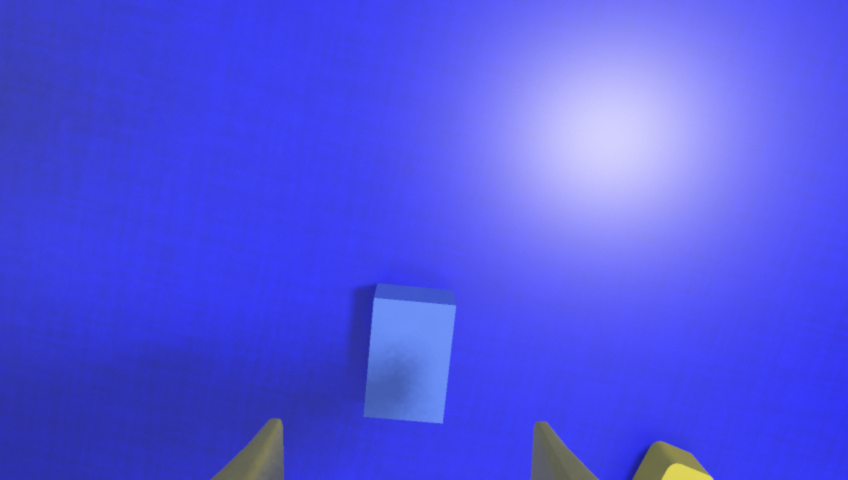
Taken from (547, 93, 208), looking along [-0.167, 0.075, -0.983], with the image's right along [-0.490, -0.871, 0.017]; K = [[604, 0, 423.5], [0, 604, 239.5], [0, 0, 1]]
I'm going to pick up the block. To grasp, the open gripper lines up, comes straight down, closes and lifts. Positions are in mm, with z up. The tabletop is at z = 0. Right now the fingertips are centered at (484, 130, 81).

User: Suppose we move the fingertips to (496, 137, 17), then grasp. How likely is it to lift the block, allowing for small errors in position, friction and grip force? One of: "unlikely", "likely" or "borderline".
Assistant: borderline

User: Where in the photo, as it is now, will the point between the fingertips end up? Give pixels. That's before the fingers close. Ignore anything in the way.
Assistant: (372, 331)
